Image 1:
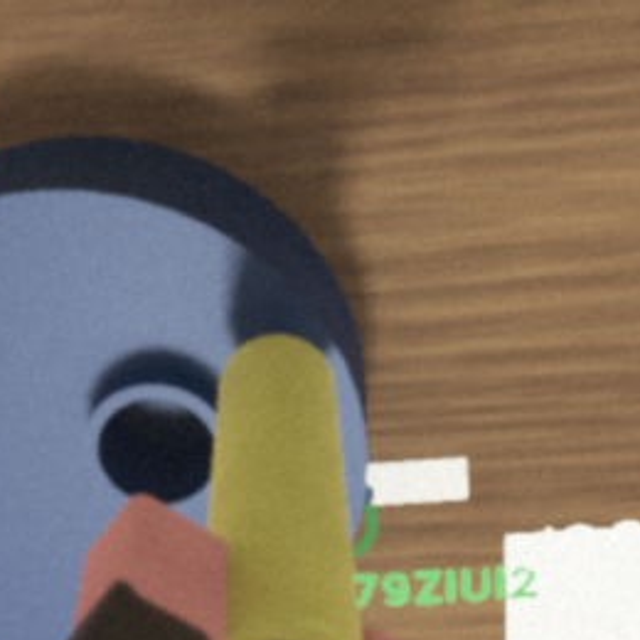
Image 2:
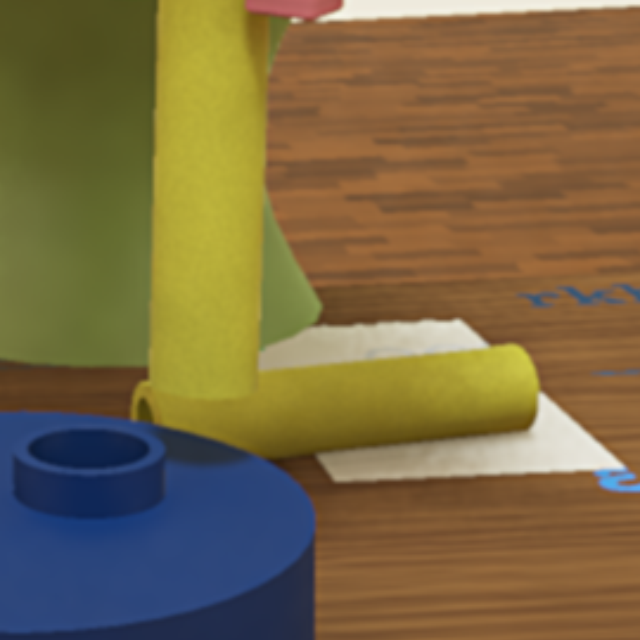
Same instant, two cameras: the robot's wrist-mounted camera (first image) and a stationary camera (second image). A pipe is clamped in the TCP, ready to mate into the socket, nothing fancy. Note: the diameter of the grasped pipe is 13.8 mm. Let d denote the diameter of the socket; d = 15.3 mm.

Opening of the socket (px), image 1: (157, 452)
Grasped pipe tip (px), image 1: (277, 390)
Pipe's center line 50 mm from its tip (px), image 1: (279, 611)
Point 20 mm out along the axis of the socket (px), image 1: (137, 537)
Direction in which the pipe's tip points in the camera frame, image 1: [0.01, -0.51, 0.86]
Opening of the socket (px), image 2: (88, 448)
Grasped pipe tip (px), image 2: (203, 385)
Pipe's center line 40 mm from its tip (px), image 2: (211, 77)
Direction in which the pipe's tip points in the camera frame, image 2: [0.00, 0.99, 0.13]
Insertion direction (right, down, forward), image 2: [0.05, 0.98, 0.19]
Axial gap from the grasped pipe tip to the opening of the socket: 0.44 cm
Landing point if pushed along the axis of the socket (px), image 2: (203, 417)
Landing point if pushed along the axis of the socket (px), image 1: (279, 374)
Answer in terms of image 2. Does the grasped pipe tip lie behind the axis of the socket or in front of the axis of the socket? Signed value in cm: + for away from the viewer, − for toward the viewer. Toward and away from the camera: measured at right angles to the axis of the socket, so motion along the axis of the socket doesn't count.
1.23
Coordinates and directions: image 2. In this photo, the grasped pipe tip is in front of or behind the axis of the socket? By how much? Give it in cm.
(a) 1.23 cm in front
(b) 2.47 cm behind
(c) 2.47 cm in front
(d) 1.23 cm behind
d
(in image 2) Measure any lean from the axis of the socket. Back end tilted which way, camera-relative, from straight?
Away from the camera.
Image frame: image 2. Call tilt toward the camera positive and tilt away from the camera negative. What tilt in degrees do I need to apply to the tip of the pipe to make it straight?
-4°
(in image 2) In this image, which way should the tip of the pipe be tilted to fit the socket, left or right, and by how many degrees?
Right, 2 degrees
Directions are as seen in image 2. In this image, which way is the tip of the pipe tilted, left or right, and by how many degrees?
Left, 2 degrees
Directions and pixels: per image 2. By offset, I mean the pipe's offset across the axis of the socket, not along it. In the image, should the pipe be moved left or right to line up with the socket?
Left
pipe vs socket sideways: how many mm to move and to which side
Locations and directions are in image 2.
14.5 mm, left
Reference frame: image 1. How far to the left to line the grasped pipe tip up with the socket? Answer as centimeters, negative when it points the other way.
1.33
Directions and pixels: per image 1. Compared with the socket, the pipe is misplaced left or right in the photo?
Right
